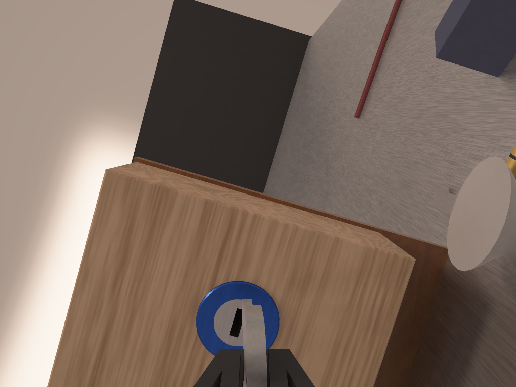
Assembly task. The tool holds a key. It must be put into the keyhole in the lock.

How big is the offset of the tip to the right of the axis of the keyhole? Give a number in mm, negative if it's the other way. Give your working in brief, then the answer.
Tip at (246, 306), keyhole at (237, 322)
Gap along the axis ≈ 10.5 mm
Pushed straight in, it lands at (246, 295)
Its miss has a component of 7.9 px right
Scale that way ≈ 3.41 px/mm
Offset = 7.9 / 3.41 = 2.3 mm
Answer: +2.3

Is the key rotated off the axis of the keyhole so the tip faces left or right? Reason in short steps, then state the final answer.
Tip at (246, 306)
30 mm back along its center line: (251, 352)
If it were straight, that would be at (246, 350)
The difference has a component of 5.7 px right
At about 4.59 px/mm, that's 5.7 / 4.59 = 1.2 mm
Its back end leans asin(1.2 / 30) = 2° that way, so its tip points left
Answer: Left

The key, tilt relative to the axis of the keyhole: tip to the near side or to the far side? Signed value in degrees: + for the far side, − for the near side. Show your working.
If it were straight, the key would be seen about 18° from end-on
It's seen about 19° from end-on
Its back end leans 19 - 18 = 1° to the far side, so its tip points to the near side
Answer: -1

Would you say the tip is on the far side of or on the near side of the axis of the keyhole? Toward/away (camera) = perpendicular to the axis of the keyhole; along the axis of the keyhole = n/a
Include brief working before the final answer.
Tip at (246, 306), keyhole at (237, 322)
Gap along the axis ≈ 10.5 mm
Pushed straight in, it lands at (246, 295)
Its miss has a component of 27.4 px to the near side
Scale that way ≈ 3.31 px/mm
Offset = 27.4 / 3.31 = 8.3 mm
Answer: Near side

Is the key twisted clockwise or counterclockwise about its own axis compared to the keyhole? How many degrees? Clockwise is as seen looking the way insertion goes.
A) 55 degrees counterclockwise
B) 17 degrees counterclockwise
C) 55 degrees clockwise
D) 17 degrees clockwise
B

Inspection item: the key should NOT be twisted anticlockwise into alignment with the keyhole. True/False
True

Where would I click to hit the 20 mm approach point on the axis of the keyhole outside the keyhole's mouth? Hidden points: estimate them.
(236, 349)

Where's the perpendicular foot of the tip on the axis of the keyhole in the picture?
(237, 336)
